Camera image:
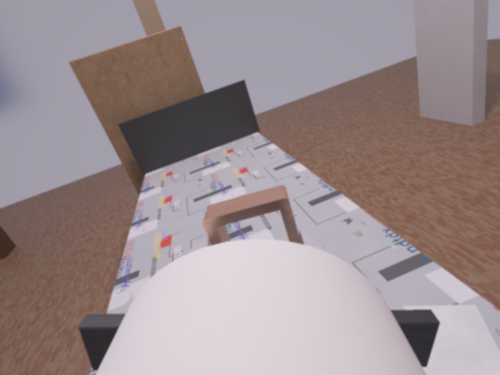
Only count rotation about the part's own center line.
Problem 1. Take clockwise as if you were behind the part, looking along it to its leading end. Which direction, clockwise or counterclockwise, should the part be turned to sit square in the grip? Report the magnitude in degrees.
Clockwise, 16 deg
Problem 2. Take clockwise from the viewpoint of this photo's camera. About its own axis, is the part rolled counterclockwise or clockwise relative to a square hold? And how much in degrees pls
Counterclockwise, 16 deg
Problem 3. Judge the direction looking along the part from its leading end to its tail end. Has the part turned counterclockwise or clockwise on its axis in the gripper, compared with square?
Clockwise
